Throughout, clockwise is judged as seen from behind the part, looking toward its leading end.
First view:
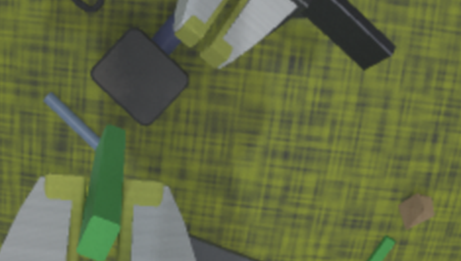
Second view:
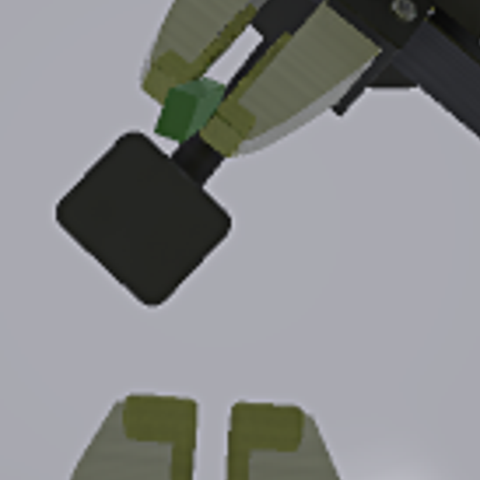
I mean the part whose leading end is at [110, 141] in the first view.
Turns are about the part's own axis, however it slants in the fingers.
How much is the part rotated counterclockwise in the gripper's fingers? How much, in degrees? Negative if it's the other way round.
-18
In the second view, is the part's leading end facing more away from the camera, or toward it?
Toward
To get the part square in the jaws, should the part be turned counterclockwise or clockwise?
Counterclockwise
